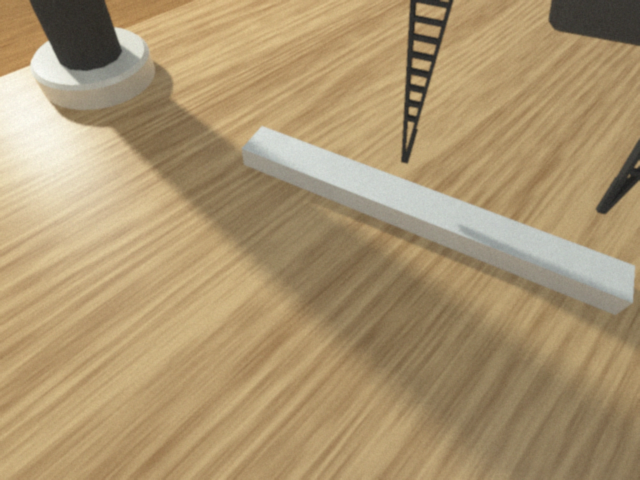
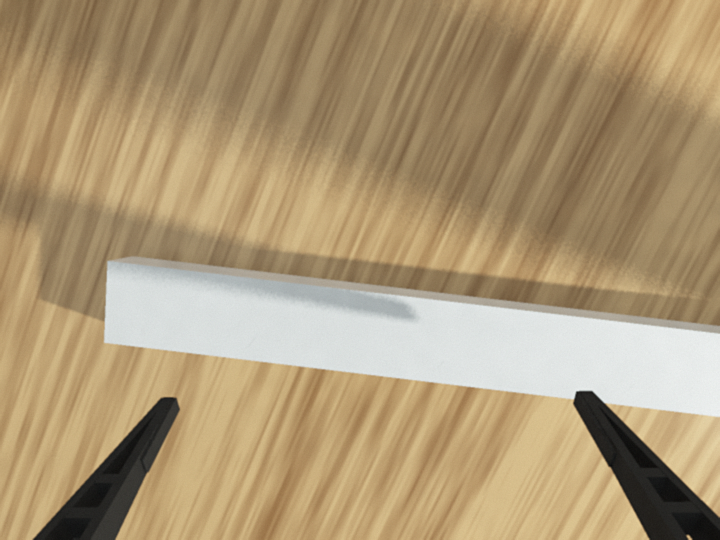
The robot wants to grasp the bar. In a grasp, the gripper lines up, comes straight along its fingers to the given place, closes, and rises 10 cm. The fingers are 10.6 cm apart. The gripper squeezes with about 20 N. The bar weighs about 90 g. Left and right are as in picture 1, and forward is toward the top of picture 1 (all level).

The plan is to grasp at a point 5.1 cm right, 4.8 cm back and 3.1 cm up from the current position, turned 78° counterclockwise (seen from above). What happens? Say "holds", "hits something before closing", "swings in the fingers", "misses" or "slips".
misses
